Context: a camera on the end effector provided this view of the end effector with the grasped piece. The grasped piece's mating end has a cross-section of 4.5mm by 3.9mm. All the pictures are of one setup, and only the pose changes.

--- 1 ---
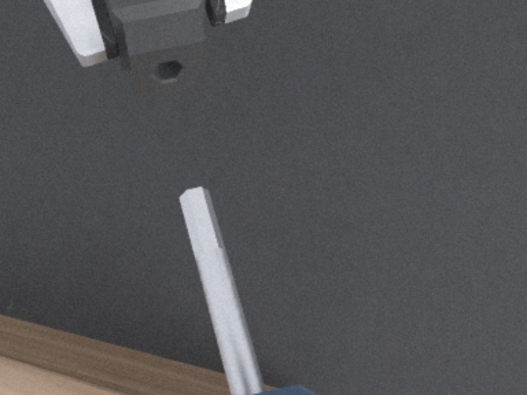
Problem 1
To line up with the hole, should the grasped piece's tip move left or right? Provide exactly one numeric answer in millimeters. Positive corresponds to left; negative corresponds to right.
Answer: 0
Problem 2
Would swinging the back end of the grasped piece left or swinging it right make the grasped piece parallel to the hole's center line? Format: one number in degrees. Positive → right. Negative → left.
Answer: -3

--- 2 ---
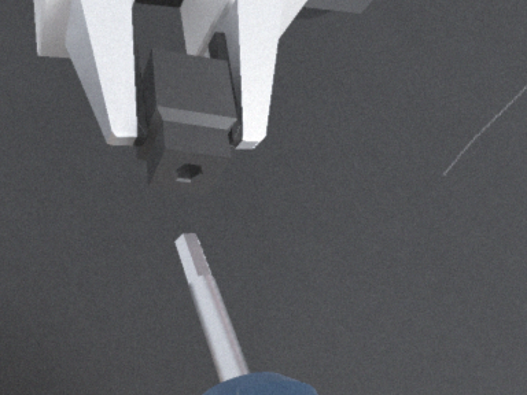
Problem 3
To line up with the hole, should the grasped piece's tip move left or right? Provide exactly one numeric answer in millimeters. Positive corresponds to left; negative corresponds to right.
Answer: -2
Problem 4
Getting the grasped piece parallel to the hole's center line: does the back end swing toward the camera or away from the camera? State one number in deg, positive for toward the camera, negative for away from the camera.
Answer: -12
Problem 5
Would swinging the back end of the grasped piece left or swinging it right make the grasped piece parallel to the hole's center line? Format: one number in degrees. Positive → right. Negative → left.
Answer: -11
